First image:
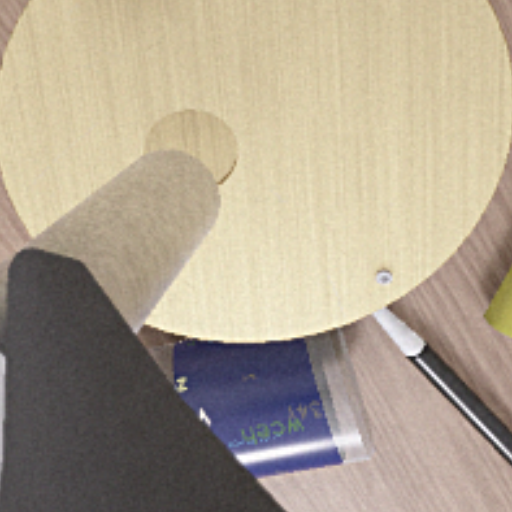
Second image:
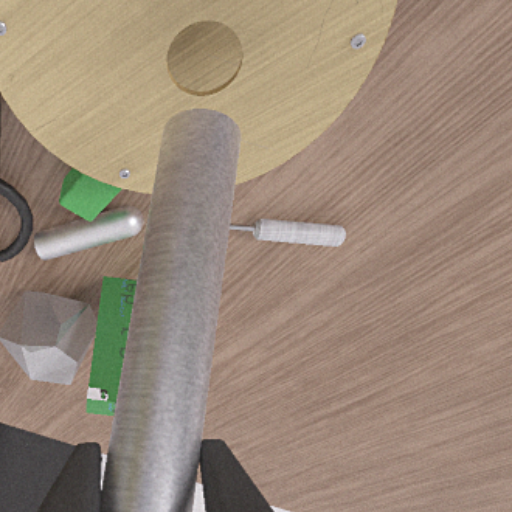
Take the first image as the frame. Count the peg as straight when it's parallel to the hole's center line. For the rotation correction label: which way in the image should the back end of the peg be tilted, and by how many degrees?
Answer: Right, 12°

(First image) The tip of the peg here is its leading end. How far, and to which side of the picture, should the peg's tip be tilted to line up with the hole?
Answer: 12° to the left

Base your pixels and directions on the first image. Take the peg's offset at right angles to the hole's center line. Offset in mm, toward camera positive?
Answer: 2 mm

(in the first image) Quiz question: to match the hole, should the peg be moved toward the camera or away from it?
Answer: Away from it

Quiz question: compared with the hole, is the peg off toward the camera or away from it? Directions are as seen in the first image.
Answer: Toward it

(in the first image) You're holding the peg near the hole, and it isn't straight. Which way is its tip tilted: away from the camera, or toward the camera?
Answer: away

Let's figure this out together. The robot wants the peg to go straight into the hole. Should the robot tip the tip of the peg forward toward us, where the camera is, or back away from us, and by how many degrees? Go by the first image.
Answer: Forward toward us, 12 degrees.

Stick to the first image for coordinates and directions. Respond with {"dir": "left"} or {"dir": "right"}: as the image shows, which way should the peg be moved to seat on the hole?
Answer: {"dir": "right"}

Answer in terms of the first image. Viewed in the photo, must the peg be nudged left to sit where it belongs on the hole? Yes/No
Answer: No

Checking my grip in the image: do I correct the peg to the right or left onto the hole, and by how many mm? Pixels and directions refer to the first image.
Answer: Right, 4 mm
